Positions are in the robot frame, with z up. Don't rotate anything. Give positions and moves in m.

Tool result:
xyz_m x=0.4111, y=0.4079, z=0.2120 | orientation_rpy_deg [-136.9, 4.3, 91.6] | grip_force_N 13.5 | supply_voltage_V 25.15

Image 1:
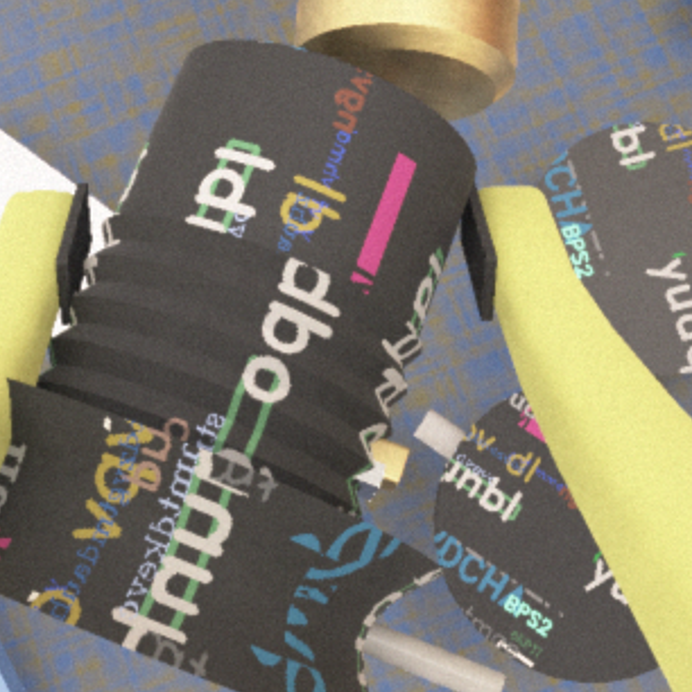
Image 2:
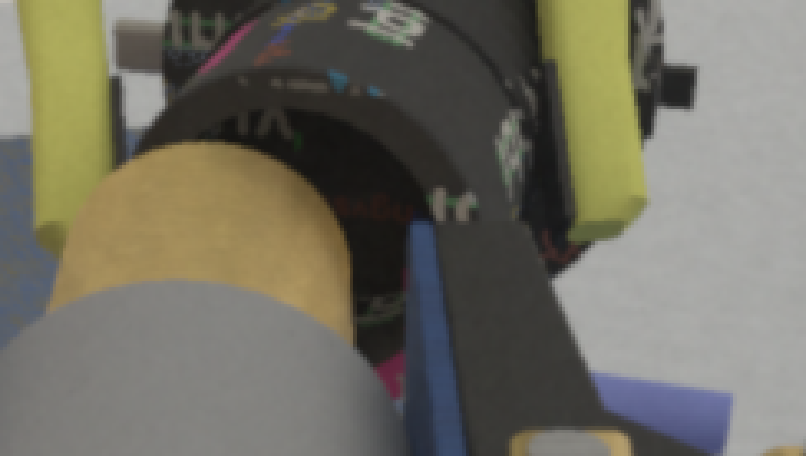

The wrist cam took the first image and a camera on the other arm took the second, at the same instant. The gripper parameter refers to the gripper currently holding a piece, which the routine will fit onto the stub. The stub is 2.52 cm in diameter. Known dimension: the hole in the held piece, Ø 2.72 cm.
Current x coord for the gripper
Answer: 0.4111 m
